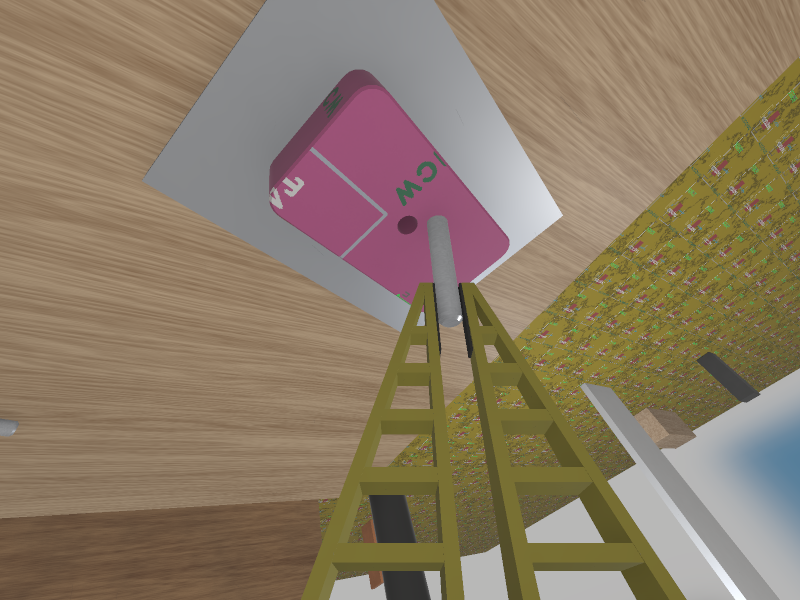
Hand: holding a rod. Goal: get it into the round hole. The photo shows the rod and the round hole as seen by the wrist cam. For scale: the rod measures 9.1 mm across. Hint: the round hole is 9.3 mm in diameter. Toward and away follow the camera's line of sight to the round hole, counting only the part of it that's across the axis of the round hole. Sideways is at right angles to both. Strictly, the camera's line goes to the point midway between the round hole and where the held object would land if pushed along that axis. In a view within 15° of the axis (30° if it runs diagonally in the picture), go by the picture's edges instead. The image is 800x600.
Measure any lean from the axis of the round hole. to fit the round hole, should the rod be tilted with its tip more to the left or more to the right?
left
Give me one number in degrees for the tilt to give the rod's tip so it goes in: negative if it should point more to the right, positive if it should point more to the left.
+17°
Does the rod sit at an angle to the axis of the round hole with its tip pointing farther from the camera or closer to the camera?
Closer
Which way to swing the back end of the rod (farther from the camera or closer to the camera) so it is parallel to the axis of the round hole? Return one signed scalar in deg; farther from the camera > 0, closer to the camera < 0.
-9
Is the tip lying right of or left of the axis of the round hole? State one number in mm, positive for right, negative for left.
12.0
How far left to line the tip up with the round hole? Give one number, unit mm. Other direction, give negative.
12.0
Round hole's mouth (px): [407, 225]
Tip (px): [436, 220]
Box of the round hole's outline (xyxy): [397, 215, 417, 234]
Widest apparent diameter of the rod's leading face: 15 px
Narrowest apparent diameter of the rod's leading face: 10 px
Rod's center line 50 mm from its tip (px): [450, 321]
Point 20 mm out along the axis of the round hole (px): [420, 251]
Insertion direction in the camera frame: [-0.25, -0.66, 0.70]
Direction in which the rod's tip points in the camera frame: [-0.05, -0.86, 0.51]
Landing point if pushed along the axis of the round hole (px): [435, 219]
